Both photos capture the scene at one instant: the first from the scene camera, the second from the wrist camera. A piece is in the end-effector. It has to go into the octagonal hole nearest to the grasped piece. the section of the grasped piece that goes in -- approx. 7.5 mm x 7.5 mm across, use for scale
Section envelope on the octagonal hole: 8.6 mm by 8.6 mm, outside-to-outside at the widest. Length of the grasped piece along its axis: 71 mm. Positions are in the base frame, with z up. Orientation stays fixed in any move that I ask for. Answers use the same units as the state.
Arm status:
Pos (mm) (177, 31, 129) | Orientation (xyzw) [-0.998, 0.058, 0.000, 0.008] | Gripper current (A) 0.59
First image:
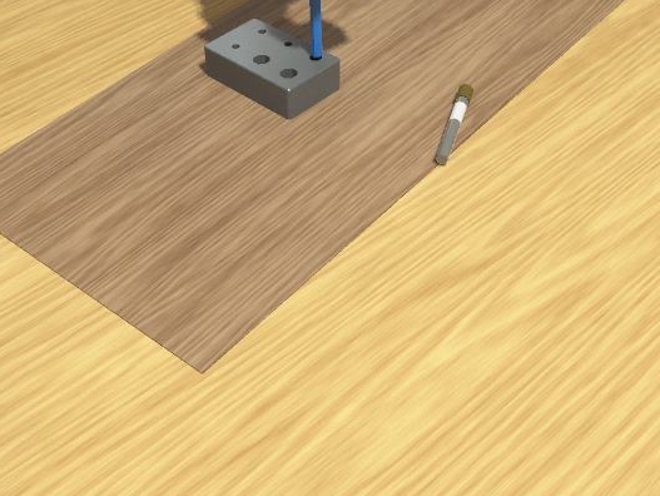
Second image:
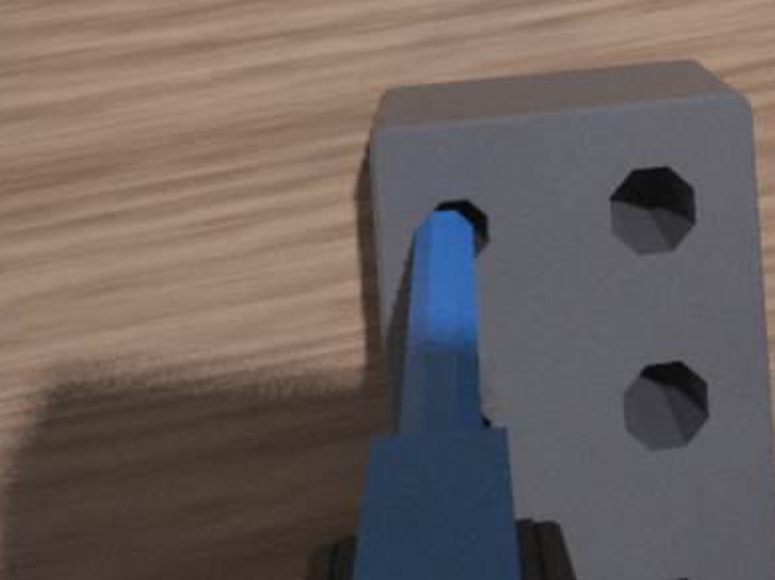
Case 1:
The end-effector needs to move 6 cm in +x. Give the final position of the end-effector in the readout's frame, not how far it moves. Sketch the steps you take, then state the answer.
Now at (177, 31, 129)
Move by (60, 0, 0)
x: 177 + 60 = 237
y: 31 + 0 = 31
z: 129 + 0 = 129
Final answer: (237, 31, 129)
